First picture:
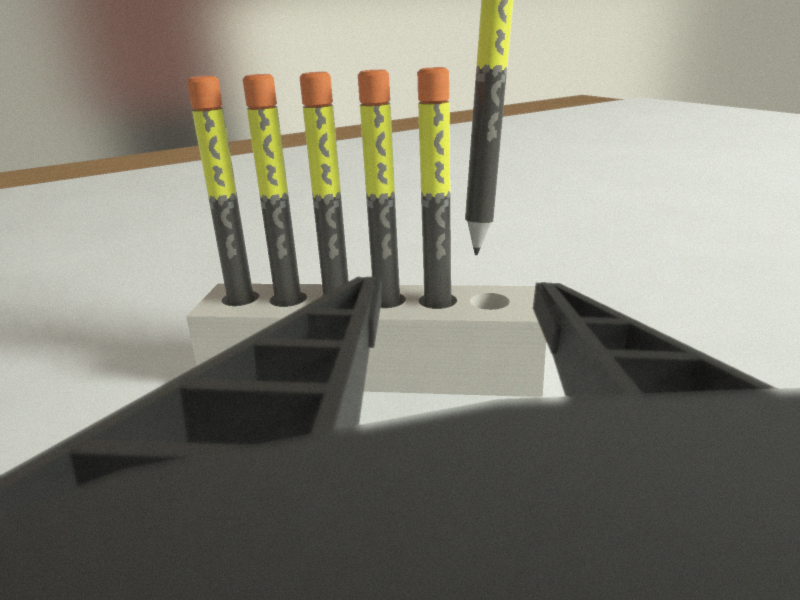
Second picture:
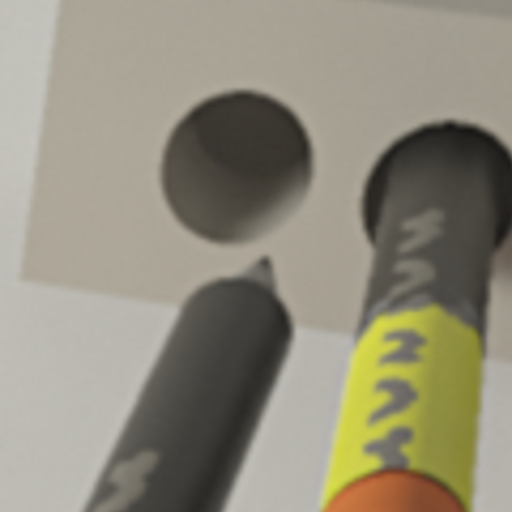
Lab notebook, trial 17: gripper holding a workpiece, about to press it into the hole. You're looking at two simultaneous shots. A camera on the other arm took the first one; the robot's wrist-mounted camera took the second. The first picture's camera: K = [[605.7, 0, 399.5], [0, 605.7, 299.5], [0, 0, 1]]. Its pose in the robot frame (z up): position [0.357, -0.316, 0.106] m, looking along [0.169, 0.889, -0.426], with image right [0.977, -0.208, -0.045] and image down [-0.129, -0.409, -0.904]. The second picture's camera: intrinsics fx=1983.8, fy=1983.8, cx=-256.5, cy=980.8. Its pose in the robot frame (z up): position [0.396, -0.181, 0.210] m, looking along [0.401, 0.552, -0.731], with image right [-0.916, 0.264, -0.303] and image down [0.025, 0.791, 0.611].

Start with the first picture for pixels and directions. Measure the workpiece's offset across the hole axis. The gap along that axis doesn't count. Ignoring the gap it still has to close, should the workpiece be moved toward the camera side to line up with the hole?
Yes
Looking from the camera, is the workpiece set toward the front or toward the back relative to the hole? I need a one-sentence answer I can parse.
It is set toward the back.
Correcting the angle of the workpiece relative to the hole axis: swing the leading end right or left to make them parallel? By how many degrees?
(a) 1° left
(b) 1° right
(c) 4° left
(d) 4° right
d
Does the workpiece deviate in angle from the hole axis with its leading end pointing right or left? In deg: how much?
Left, 4°
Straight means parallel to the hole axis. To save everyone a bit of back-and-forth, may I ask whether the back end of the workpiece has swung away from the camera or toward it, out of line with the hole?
Away
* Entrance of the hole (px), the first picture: (489, 301)
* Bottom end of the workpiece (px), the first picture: (476, 255)
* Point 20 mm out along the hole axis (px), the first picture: (490, 249)
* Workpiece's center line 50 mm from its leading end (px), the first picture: (488, 109)
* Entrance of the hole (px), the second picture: (236, 169)
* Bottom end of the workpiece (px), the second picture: (265, 261)
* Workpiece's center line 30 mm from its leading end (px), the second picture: (186, 439)
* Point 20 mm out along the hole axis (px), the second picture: (208, 240)
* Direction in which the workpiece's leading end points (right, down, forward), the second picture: [0.37, -0.70, 0.61]
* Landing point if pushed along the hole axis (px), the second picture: (285, 200)
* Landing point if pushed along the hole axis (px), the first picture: (475, 298)
